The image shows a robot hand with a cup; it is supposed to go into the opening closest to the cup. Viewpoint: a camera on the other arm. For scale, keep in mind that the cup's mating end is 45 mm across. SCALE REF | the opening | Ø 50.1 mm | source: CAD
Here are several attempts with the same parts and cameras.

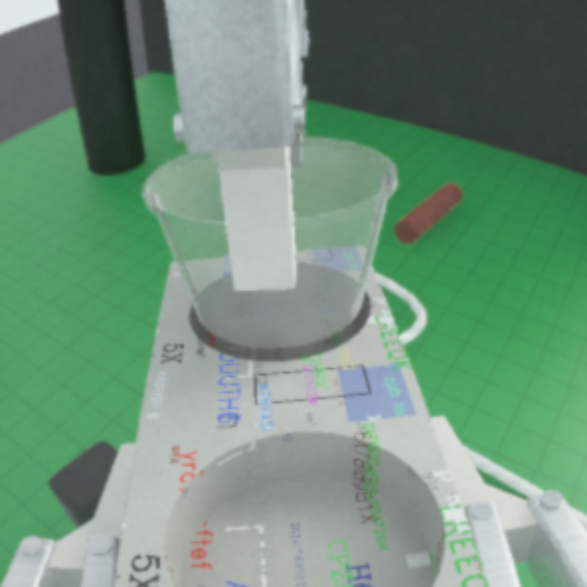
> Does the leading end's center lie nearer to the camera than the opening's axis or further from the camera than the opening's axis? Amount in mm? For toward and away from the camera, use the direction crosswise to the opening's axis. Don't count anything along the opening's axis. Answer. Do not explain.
0.0 mm
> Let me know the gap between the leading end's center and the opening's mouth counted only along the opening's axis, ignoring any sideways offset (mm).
2.1

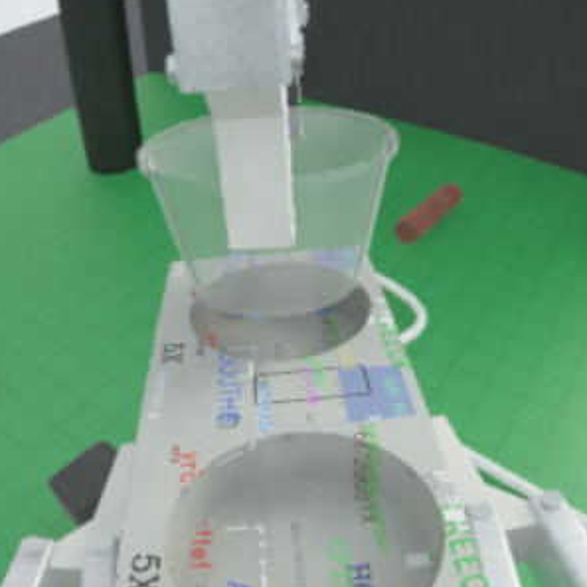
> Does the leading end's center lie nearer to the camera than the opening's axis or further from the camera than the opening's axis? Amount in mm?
0.0 mm
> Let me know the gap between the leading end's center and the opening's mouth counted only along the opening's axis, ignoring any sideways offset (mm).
11.0

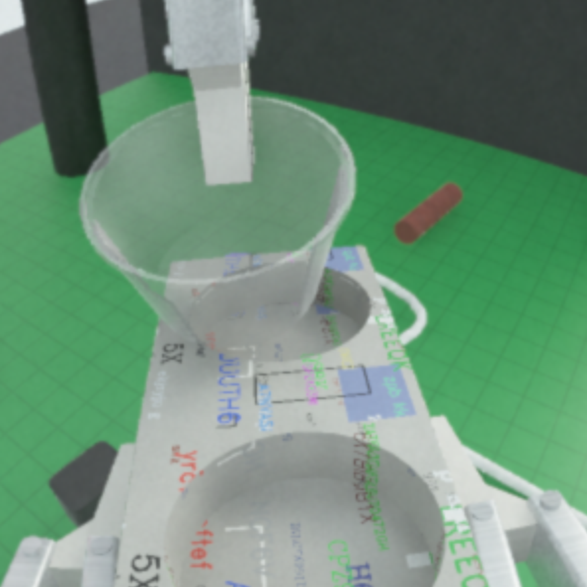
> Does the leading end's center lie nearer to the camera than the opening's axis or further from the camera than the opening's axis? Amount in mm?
1.2 mm further
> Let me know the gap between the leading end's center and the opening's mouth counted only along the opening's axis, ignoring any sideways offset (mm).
9.7

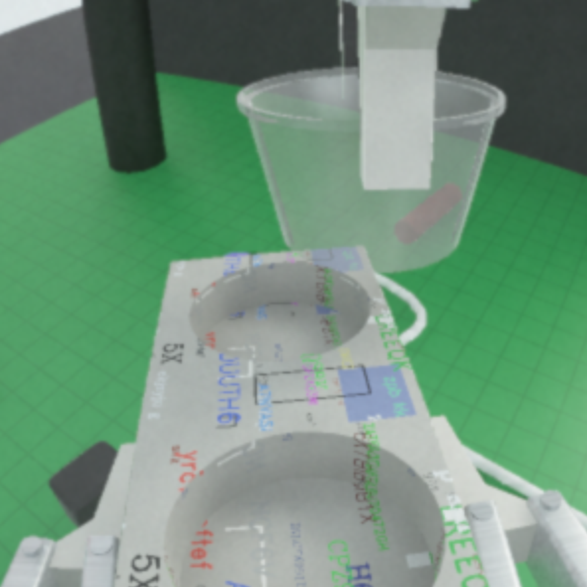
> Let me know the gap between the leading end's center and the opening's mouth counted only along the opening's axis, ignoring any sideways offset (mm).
21.8

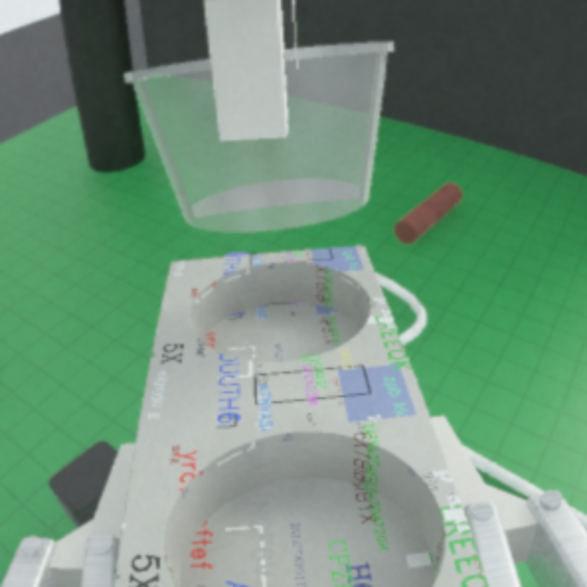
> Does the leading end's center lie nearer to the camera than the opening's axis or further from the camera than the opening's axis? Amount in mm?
2.8 mm nearer
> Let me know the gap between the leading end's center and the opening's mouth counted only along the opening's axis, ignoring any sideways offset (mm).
31.3

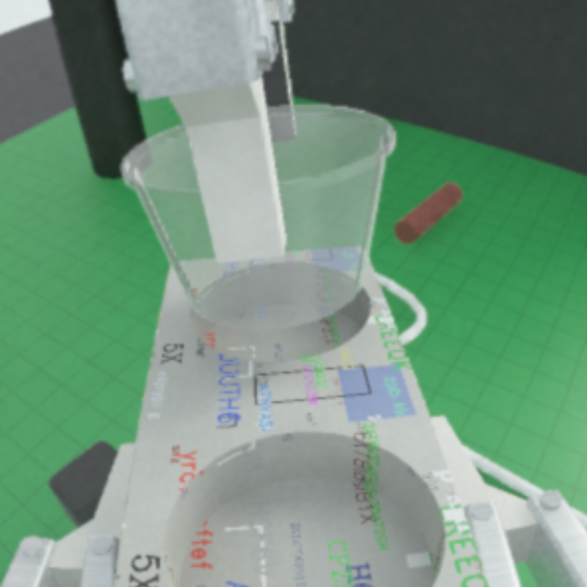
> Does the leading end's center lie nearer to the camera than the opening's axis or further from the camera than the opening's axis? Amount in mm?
7.1 mm nearer
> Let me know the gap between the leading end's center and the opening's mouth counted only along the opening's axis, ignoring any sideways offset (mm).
12.7

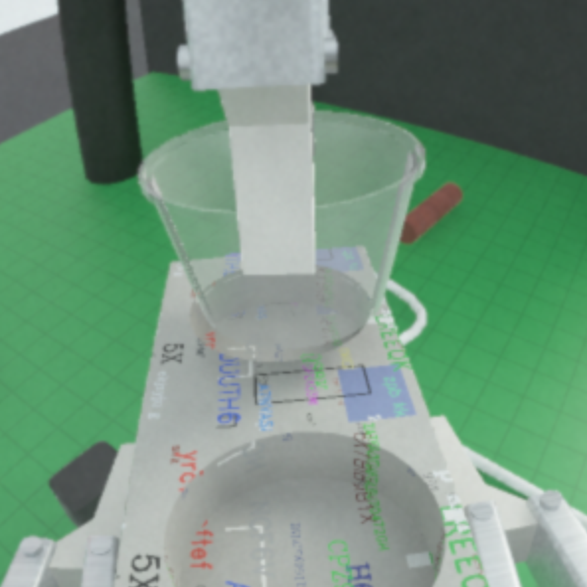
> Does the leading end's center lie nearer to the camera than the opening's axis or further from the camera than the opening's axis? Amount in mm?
12.0 mm nearer
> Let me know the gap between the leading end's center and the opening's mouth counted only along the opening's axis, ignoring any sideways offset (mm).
11.4

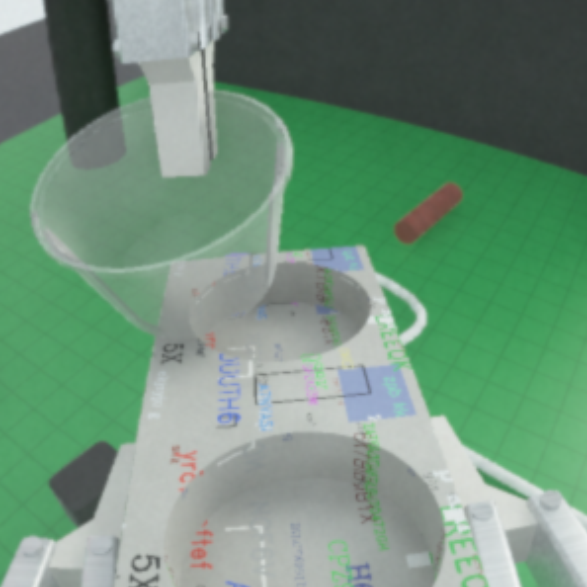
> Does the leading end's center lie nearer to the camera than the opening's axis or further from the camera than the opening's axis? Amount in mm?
4.7 mm further
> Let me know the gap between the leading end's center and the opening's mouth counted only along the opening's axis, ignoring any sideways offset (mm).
11.9
